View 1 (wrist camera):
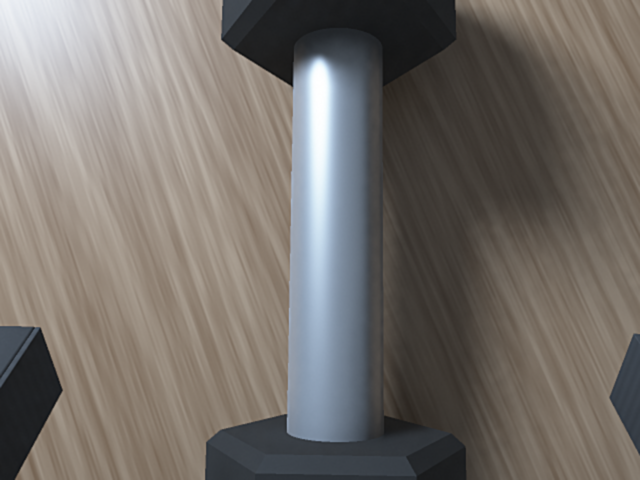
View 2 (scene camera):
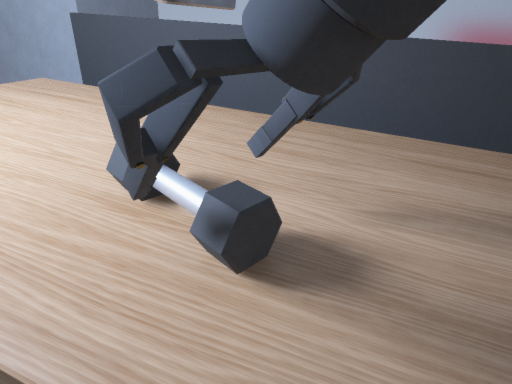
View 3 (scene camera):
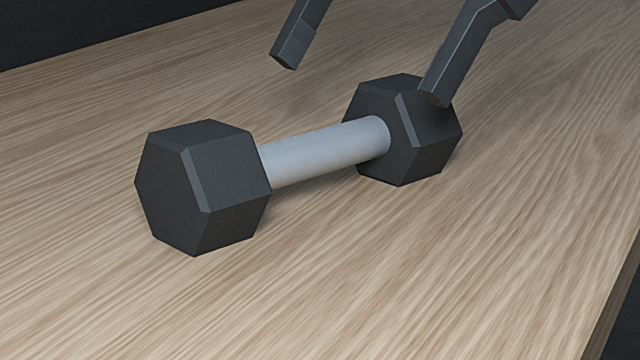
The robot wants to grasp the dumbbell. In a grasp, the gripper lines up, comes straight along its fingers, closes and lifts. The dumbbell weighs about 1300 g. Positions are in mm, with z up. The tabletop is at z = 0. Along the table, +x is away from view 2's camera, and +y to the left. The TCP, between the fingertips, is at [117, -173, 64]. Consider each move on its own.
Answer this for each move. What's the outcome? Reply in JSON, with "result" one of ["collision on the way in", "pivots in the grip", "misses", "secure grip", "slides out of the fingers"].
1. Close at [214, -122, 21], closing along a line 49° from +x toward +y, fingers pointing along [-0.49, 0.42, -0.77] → {"result": "slides out of the fingers"}
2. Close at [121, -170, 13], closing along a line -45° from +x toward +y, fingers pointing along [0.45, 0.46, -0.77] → {"result": "slides out of the fingers"}
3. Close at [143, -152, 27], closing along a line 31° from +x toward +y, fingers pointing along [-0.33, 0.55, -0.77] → {"result": "collision on the way in"}
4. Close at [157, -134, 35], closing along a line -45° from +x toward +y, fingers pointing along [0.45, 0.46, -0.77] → {"result": "slides out of the fingers"}
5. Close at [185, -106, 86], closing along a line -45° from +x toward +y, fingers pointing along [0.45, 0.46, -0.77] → {"result": "misses"}
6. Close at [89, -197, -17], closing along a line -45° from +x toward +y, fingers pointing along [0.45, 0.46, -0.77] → {"result": "collision on the way in"}
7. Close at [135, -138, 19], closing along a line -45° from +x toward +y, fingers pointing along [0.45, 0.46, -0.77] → {"result": "secure grip"}
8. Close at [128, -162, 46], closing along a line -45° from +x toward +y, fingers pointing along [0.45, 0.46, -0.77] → {"result": "misses"}
